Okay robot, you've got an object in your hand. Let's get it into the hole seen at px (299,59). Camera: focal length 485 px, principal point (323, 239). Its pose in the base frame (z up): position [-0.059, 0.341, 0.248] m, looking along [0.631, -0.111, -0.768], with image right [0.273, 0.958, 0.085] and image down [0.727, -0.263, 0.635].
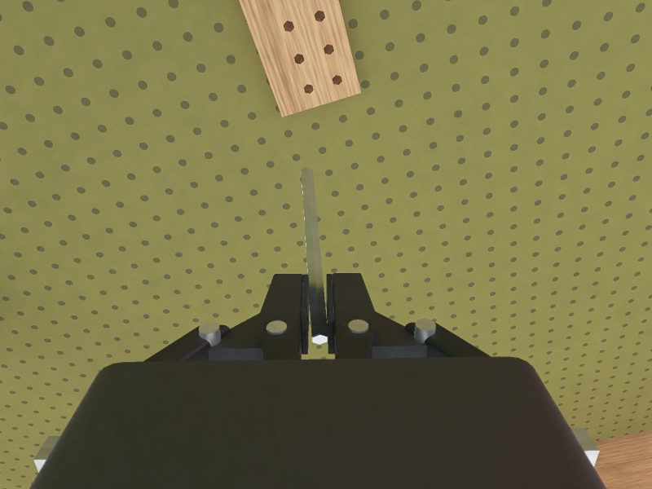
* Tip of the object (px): (307, 171)
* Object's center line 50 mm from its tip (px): (314, 270)
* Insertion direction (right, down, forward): [-0.09, -0.63, 0.77]
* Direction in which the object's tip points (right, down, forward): [-0.07, -0.69, 0.72]
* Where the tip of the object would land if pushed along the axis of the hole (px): (297, 81)

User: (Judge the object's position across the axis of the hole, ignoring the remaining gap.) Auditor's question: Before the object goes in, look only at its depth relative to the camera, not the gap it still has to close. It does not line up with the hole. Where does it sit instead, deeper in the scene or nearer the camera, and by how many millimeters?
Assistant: Deeper in the scene, 11 mm

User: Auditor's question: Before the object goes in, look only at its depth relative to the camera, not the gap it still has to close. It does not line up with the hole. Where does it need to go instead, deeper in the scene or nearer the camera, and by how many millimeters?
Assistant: Nearer the camera, 11 mm

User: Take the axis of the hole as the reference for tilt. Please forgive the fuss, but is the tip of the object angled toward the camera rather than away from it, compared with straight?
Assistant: Yes

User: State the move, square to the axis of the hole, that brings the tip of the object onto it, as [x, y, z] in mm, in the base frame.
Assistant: [-10.3, 4.4, 0.0]

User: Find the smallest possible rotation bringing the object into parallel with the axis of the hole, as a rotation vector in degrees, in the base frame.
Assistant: [-2, -4, 0]

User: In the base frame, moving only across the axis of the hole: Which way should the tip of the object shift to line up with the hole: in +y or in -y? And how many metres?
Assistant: +y, 0.004 m

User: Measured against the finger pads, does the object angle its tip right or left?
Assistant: Left

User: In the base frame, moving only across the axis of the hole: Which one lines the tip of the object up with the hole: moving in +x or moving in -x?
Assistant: -x

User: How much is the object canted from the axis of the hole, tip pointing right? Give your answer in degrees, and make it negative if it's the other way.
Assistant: 1.2

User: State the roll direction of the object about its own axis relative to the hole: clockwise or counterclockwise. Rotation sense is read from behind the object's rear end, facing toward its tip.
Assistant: Clockwise

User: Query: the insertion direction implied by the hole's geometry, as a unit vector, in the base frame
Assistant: [0.00, 0.00, -1.00]
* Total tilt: 4.0°
